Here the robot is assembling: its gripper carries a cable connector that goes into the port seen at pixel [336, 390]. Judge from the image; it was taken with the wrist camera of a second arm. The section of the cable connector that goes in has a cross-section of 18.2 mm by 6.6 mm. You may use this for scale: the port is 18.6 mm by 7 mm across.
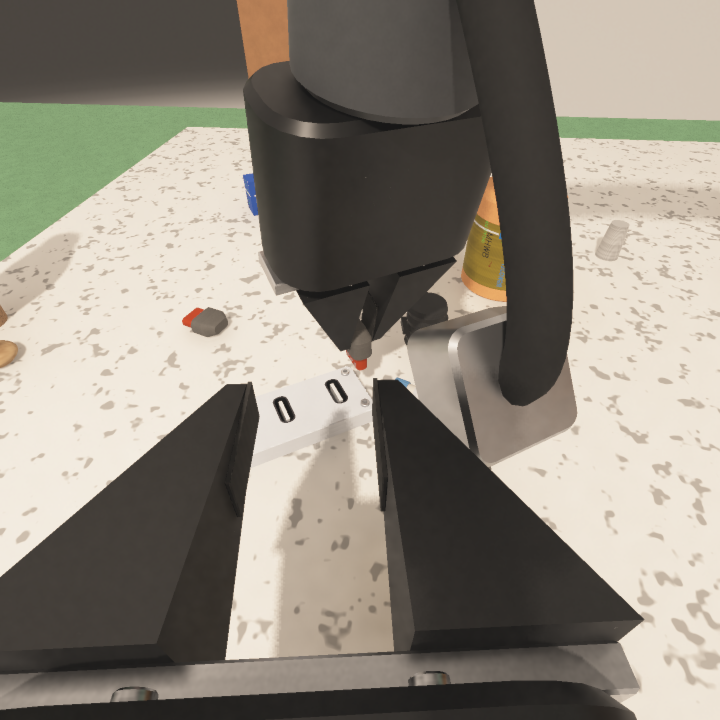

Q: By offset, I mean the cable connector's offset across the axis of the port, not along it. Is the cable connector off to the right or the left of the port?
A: It's off to the right.
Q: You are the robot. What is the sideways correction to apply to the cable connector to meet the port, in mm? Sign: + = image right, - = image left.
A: -12.5 mm
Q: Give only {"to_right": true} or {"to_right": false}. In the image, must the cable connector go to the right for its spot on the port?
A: {"to_right": false}
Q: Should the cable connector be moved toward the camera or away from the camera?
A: toward the camera
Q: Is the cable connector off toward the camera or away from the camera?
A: away from the camera
